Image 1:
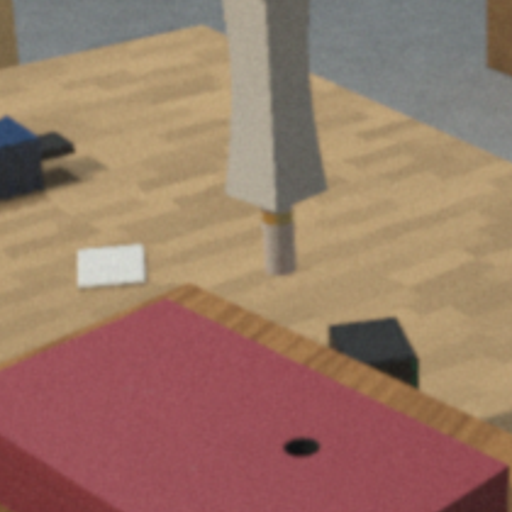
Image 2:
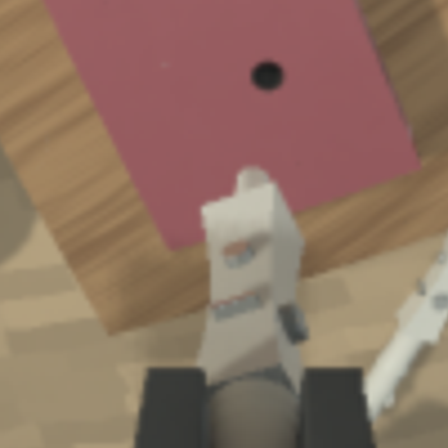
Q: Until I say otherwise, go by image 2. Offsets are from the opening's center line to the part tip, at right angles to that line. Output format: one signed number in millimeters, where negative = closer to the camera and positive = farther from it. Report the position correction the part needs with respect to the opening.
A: -0.9

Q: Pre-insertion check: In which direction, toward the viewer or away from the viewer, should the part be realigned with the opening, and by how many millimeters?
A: Toward the viewer, 0.9 mm

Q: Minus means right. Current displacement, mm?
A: 2.3 mm

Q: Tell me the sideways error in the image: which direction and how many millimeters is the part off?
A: Left, 2.3 mm

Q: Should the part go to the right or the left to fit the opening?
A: It should go to the right.
